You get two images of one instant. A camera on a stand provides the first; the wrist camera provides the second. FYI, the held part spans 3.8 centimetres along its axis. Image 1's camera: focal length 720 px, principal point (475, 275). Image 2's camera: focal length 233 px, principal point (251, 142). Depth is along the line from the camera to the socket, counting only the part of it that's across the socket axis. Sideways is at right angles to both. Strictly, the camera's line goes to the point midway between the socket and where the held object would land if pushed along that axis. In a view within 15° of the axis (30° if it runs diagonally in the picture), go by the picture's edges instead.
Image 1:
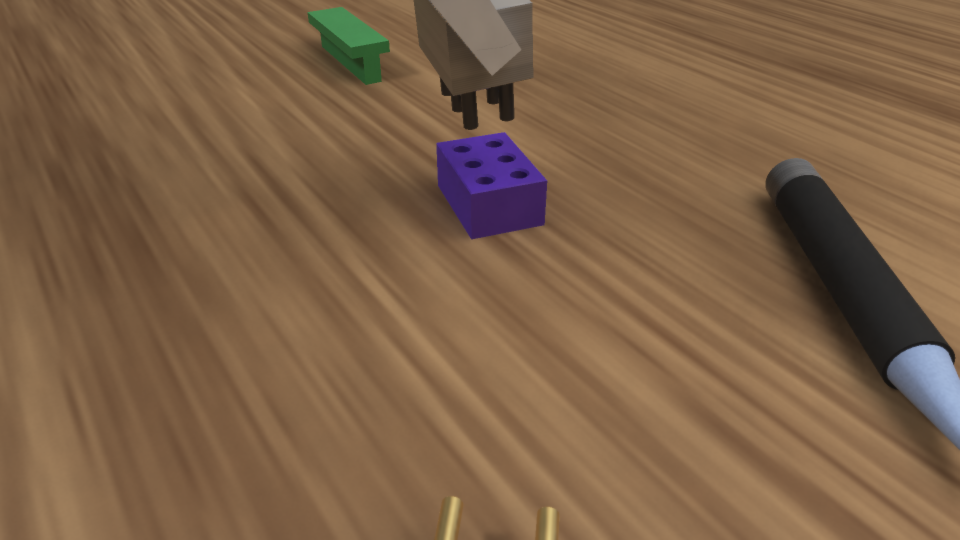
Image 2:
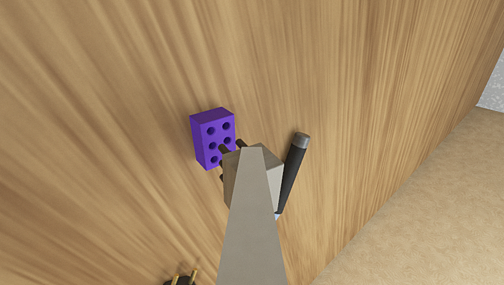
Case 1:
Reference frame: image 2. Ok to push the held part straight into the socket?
Not yet. Tilt the held part's back end 6° up in the image, pivoting on its leading end. Shift the held part 3.8 mm up in the image and 2.5 mm away from the camera. Then push it straight in.
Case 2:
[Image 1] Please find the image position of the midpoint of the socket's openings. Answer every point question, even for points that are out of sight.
(489, 160)
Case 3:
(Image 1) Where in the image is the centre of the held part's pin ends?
(476, 104)
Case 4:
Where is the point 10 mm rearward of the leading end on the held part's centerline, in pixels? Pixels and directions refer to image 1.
(474, 76)
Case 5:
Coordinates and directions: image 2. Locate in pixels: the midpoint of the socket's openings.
(220, 143)
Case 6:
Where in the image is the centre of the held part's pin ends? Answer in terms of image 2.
(230, 159)
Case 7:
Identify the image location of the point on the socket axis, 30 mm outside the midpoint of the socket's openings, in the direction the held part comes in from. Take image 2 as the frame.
(244, 163)
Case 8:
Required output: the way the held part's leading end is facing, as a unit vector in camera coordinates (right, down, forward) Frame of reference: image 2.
[-0.52, -0.50, 0.69]
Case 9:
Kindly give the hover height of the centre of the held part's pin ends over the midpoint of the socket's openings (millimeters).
20.9
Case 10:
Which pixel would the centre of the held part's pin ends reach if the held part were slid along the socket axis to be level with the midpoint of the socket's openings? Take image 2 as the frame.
(214, 145)
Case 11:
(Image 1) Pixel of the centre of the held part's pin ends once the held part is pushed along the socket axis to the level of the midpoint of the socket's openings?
(476, 162)
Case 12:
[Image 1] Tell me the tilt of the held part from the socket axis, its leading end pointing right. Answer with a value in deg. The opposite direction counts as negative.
4
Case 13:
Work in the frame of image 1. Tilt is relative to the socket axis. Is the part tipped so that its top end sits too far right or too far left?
left
